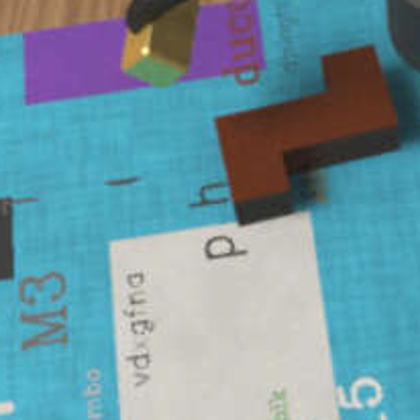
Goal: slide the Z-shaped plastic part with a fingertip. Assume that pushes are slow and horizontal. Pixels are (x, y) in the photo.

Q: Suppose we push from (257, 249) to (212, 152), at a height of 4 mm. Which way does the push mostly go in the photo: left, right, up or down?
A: up

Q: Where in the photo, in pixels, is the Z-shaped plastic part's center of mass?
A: (307, 134)

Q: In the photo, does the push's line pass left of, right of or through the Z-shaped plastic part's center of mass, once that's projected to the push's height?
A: Left of it

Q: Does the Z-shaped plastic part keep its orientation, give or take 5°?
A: No.
